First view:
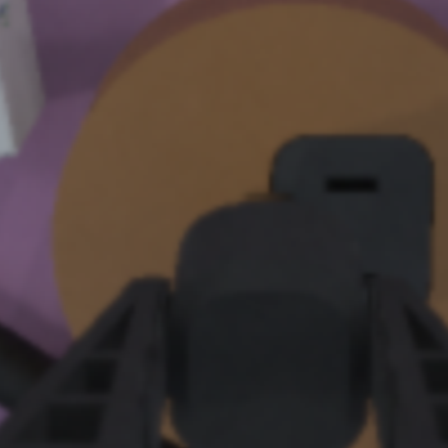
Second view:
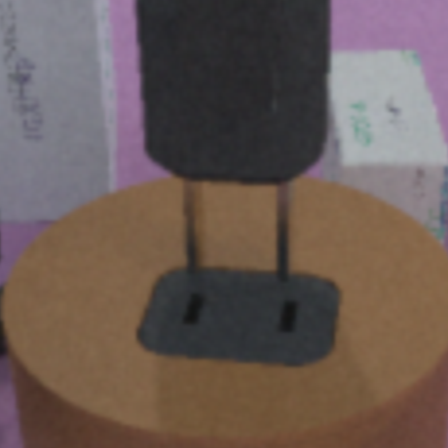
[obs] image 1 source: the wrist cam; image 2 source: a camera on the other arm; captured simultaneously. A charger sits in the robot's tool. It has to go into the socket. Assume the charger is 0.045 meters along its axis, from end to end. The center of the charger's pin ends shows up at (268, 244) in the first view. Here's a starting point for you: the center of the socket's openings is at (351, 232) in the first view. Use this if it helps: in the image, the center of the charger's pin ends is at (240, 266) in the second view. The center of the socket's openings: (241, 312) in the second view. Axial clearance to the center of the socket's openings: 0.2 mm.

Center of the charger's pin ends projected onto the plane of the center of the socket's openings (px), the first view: (268, 244)
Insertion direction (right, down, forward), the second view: [0.00, 0.84, 0.54]

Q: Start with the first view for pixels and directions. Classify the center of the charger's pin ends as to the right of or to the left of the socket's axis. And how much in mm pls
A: Left, 10.6 mm

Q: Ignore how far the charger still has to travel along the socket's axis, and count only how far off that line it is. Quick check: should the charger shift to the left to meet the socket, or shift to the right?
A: It should shift to the right.
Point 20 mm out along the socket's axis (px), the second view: (238, 184)
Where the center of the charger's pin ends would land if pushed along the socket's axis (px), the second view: (240, 267)
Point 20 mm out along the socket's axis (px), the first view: (359, 283)
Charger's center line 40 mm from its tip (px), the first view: (268, 359)

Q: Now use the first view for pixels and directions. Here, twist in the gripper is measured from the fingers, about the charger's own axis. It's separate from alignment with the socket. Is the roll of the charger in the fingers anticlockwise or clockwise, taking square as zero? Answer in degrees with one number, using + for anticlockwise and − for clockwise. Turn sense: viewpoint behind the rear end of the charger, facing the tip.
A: 0

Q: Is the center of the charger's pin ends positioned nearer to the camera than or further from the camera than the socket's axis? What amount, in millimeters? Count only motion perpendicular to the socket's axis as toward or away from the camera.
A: Further, 0.7 mm
